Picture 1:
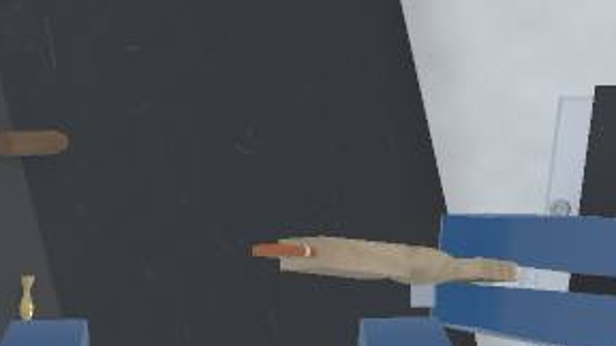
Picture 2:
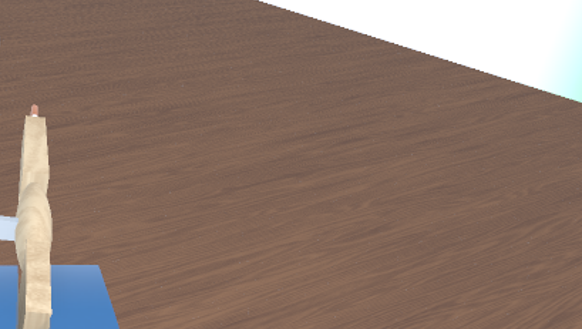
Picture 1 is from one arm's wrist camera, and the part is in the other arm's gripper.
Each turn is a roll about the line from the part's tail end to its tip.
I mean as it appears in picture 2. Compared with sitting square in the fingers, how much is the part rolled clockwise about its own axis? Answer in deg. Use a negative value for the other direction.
8
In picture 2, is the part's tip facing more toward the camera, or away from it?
away
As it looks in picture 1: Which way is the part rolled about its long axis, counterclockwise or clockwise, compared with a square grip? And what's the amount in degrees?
8° counterclockwise
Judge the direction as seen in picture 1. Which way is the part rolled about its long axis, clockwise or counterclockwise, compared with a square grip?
counterclockwise
